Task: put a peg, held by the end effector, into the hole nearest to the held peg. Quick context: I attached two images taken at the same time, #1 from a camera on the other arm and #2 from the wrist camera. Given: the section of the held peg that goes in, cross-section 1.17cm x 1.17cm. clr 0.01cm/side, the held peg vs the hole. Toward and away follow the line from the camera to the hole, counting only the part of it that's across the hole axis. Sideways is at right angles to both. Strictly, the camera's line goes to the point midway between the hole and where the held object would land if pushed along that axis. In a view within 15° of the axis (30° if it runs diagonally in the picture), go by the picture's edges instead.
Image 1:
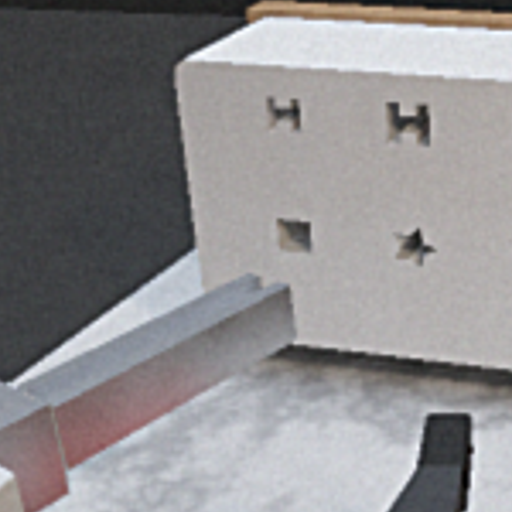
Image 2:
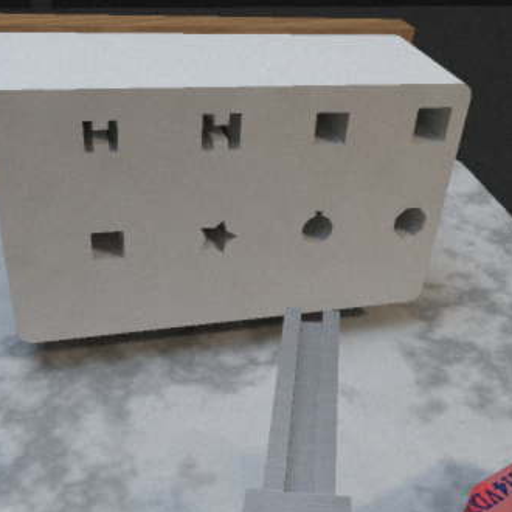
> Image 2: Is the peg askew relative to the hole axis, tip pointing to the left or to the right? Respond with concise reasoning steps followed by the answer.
Tip at (310, 330)
30 mm back along its center line: (303, 427)
If it were straight, that would be at (362, 427)
The difference has a component of 51.1 px to the left
At about 5.33 px/mm, that's 51.1 / 5.33 = 9.6 mm
Its back end leans asin(9.6 / 30) = 19° that way, so its tip points to the right
So: right

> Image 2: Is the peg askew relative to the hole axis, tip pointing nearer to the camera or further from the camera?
further

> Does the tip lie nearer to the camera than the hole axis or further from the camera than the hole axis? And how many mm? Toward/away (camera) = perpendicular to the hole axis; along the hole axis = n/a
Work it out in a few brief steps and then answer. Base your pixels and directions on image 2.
Image 2: tip at (310, 330), hole at (221, 133)
Image 1: tip at (272, 305), hole at (408, 124)
Let g be the gap along the axis, d the offset away from image 2's camera, and s the offset to the right in image 2
s ≈ -4.4 mm
In image 2 it looks 45.5 mm out along the axis: 0.45 g + 0.89 d + 0.02 s = 45.5
In image 1 it looks 6.2 mm across the axis (right is positive): 0.96 d + 0.29 s = 6.2
Solving: g = 85.9 mm, d = 7.8 mm
So: 7.8 mm further

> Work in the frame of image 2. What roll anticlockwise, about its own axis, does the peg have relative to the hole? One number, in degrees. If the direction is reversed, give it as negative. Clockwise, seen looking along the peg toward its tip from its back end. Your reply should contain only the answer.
3
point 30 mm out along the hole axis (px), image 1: (369, 163)
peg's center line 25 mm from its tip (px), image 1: (169, 360)
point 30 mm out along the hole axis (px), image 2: (247, 177)
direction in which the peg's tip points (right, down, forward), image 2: [0.08, -0.60, 0.79]
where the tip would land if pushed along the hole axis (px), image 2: (220, 160)
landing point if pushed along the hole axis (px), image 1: (409, 156)
